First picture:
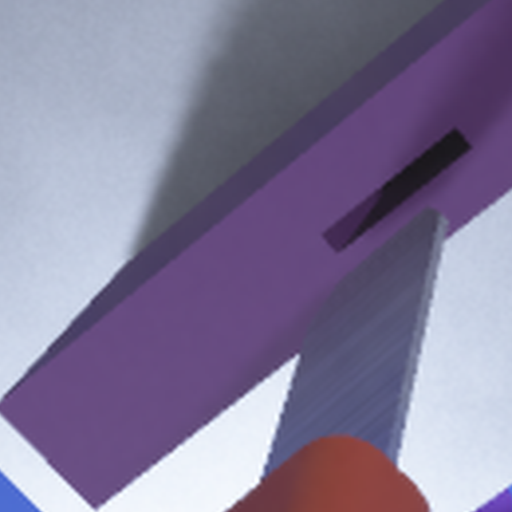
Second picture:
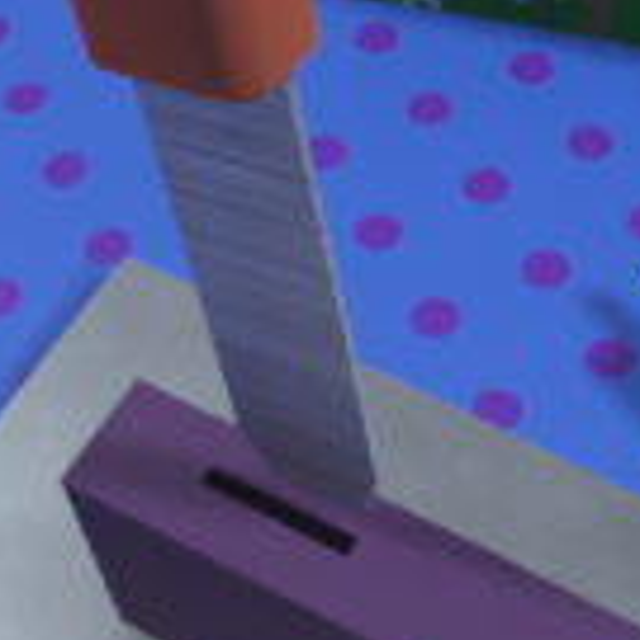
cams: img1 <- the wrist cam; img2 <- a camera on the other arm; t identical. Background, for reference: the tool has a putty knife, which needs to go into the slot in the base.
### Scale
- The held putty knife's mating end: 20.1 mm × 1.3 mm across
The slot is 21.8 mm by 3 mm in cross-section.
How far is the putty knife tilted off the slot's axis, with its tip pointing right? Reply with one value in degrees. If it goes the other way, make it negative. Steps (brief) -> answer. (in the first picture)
Tip at (385, 245)
50 mm back along its center line: (332, 445)
If it were straight, that would be at (237, 454)
The difference has a component of 93.8 px right
At about 10.09 px/mm, that's 93.8 / 10.09 = 9.3 mm
Its tail end leans asin(9.3 / 50) = 11° that way, so its tip points left
Answer: -11
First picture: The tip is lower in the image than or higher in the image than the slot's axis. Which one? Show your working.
Tip at (385, 245), slot at (395, 191)
Gap along the axis ≈ 2.7 mm
Pushed straight in, it lands at (391, 236)
Its miss has a component of 45.1 px down in the image
Scale that way ≈ 8.16 px/mm
Offset = 45.1 / 8.16 = 5.5 mm
Answer: Lower
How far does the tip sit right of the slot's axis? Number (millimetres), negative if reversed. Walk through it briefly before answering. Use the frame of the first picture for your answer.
Tip at (385, 245), slot at (395, 191)
Gap along the axis ≈ 2.7 mm
Pushed straight in, it lands at (391, 236)
Its miss has a component of 6.0 px left
Scale that way ≈ 8.57 px/mm
Offset = 6.0 / 8.57 = 0.7 mm
Answer: -0.7
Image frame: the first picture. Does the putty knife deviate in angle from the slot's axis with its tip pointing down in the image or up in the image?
Down
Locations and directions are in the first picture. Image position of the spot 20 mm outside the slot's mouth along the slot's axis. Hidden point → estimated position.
(342, 263)
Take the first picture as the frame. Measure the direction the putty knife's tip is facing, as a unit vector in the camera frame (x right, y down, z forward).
[0.00, -0.42, 0.91]
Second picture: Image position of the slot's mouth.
(278, 510)
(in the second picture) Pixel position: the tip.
(320, 491)
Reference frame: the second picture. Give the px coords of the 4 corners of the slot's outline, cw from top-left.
(213, 465), (359, 538), (346, 556), (200, 482)
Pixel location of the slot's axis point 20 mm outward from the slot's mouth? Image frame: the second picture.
(259, 426)
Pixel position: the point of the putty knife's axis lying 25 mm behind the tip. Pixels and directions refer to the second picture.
(283, 353)
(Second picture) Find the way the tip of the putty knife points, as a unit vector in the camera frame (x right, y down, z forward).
[0.12, 0.54, 0.83]
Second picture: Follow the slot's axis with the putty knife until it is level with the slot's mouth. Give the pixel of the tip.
(322, 501)
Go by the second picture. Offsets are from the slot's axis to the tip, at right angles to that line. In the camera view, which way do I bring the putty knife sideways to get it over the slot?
To the left
